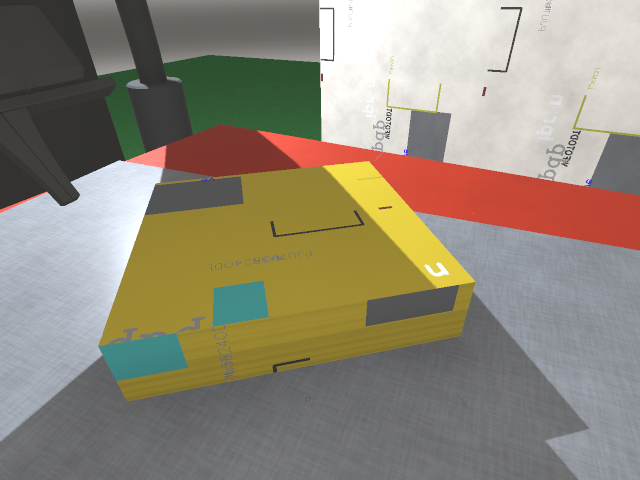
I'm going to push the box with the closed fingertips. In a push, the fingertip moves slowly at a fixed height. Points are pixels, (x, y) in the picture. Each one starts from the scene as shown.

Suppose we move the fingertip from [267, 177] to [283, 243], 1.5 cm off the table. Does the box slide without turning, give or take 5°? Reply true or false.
true

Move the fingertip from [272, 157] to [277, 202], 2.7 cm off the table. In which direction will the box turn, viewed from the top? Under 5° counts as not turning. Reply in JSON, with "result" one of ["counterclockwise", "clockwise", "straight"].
{"result": "straight"}

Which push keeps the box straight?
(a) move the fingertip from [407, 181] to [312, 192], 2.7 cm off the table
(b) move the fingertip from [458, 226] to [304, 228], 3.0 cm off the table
(b)
